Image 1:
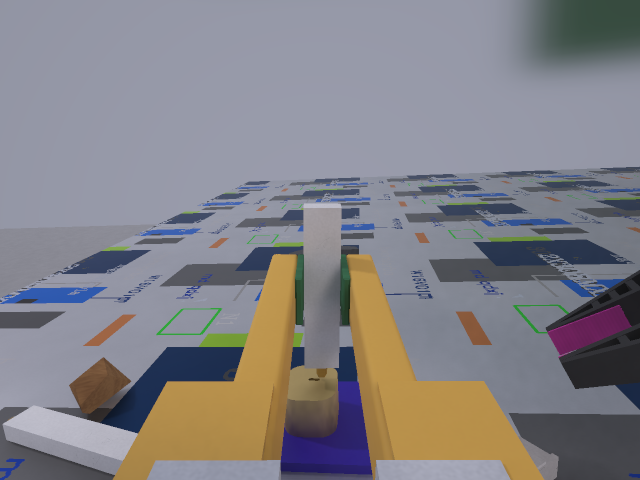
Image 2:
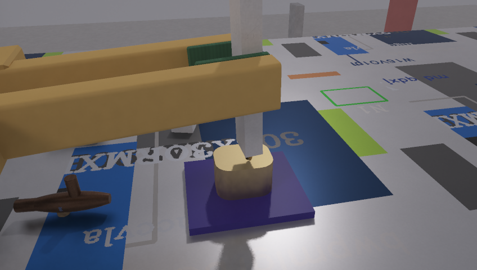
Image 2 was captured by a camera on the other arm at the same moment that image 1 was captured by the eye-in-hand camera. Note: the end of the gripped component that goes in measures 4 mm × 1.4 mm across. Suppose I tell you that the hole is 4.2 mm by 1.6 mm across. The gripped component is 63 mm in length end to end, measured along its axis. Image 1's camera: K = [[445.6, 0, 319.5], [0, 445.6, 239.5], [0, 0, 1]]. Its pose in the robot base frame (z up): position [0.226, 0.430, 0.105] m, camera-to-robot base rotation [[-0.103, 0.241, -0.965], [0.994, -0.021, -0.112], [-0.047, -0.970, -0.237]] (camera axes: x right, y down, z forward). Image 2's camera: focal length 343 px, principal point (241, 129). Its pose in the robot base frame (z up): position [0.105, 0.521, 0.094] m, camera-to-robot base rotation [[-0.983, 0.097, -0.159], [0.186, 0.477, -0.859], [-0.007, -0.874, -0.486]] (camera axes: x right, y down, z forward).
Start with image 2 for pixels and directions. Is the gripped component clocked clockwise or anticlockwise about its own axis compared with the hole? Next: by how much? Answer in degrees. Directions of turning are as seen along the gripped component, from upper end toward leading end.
6° anticlockwise
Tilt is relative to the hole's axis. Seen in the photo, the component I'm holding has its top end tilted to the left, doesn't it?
Yes
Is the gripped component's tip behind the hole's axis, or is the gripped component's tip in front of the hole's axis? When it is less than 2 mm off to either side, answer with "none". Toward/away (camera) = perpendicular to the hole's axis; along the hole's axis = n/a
in front
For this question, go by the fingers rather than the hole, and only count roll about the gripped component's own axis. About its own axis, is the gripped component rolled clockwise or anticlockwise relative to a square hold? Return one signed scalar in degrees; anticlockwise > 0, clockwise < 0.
0
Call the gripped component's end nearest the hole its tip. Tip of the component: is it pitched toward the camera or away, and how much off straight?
Away, 3°
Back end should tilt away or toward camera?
away
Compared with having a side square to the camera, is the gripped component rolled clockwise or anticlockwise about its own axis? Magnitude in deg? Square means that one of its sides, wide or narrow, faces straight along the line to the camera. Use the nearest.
Can't tell exactly from this view: probably between 3° clockwise and 40° anticlockwise. I'd look again from closer, or from another side.
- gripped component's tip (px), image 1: (321, 376)
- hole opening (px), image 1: (314, 379)
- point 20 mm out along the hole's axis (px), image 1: (311, 328)
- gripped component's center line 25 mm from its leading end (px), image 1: (321, 313)
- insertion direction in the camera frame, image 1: [0.05, 0.97, 0.24]
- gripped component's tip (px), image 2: (249, 158)
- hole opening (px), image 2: (247, 156)
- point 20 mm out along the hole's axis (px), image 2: (247, 111)
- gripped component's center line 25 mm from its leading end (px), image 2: (247, 102)
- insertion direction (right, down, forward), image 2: [0.01, 0.87, 0.49]
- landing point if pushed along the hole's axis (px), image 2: (249, 160)
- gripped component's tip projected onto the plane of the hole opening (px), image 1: (321, 378)
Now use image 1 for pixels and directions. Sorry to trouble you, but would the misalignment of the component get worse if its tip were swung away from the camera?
Yes
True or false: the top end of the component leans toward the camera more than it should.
True
